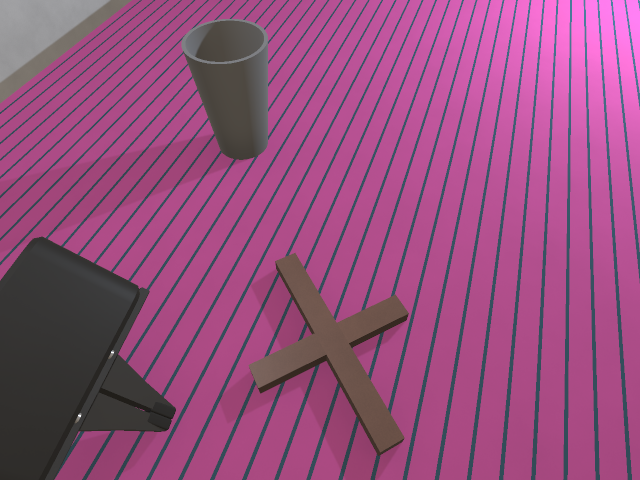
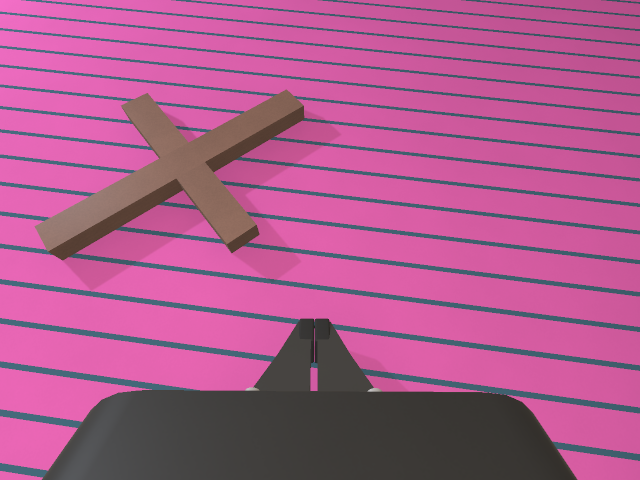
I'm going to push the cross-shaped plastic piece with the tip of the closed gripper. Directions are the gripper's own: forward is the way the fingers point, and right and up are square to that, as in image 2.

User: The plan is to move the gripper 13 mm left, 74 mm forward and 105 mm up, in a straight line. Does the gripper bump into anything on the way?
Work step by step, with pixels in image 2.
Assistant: Path of the gripper's tip: [314, 329] to [290, 66]
Height above the table: 6 mm to 37 mm
Nothing is in the way.
Answer: No.
